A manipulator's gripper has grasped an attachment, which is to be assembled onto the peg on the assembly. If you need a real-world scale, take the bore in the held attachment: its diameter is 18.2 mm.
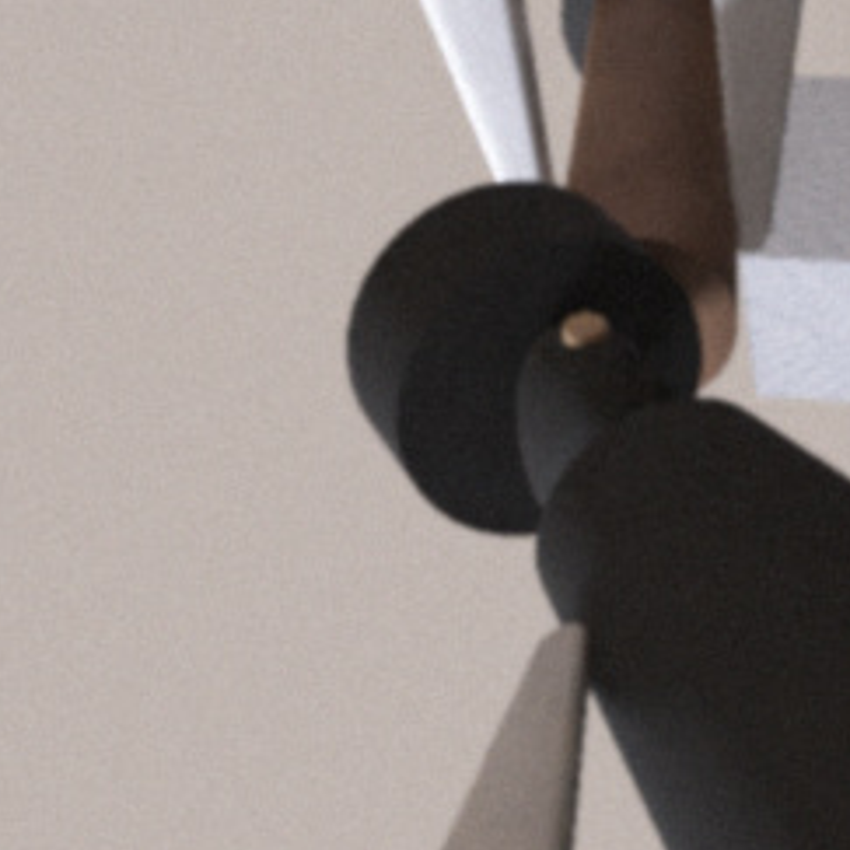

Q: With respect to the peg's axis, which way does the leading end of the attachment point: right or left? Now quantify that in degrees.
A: left, 30°
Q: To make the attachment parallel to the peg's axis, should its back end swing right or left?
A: left
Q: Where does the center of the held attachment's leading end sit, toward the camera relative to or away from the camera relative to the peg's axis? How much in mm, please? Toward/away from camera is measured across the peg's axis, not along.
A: toward, 1.1 mm
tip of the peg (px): (642, 324)
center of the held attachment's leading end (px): (501, 332)
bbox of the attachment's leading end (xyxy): [345, 179, 642, 469]
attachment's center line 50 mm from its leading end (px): (826, 709)
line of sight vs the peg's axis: 33°
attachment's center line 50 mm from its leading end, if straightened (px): (411, 801)
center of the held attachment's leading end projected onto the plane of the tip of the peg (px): (510, 288)
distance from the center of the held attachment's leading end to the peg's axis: 11.6 mm
